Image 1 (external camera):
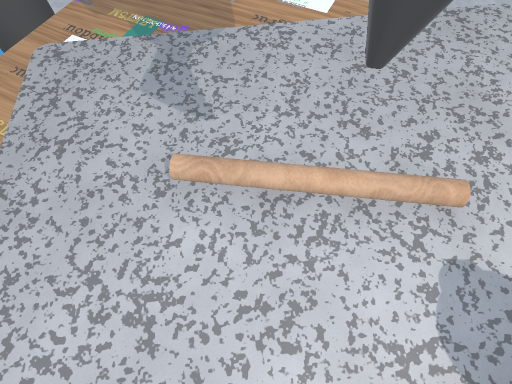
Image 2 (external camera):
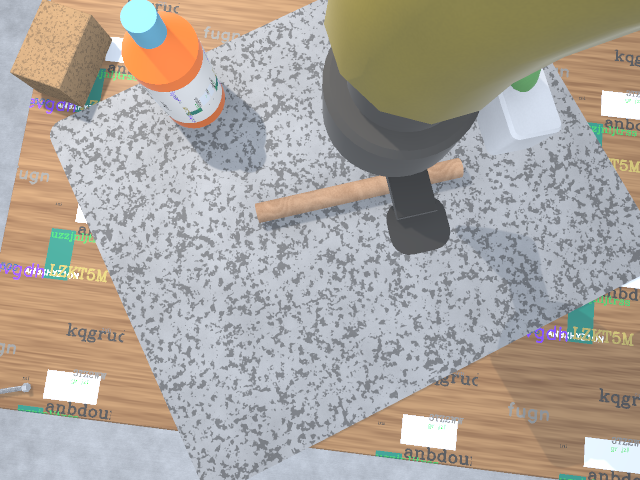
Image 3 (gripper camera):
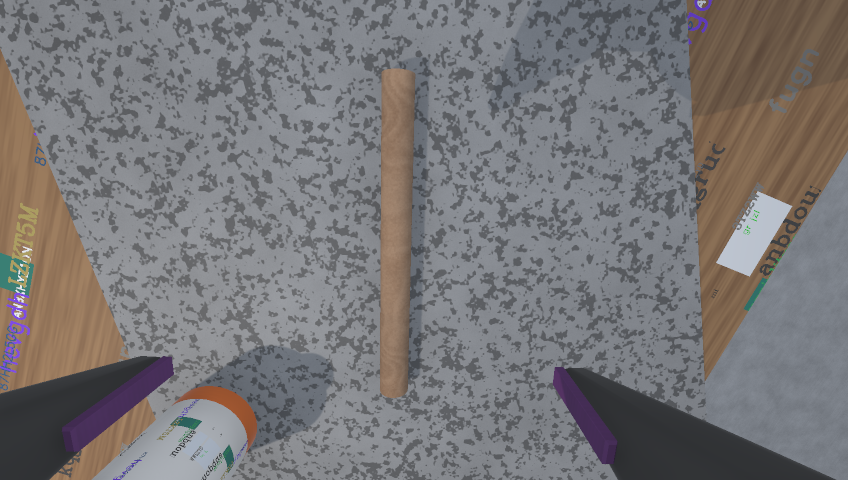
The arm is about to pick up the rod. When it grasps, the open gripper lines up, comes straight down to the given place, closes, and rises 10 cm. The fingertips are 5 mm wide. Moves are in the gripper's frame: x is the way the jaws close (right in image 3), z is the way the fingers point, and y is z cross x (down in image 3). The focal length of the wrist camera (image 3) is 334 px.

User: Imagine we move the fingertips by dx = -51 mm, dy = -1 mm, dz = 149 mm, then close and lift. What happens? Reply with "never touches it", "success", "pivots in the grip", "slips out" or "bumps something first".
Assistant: bumps something first

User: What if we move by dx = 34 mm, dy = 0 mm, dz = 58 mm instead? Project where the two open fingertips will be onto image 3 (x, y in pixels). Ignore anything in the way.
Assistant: [354, 289] and [579, 296]

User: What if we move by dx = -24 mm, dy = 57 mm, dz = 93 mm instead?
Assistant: [263, 363] and [434, 368]

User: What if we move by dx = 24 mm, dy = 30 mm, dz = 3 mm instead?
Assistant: [281, 460] and [623, 468]

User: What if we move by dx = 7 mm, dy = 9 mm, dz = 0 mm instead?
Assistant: [206, 398] and [576, 407]

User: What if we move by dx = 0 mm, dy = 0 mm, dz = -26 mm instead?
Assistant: [67, 447] and [608, 460]

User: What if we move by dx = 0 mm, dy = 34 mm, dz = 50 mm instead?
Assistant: [271, 370] and [498, 377]

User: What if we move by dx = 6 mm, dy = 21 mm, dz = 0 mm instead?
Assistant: [206, 439] and [566, 448]

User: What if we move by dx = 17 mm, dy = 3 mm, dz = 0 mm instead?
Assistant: [242, 378] and [616, 388]
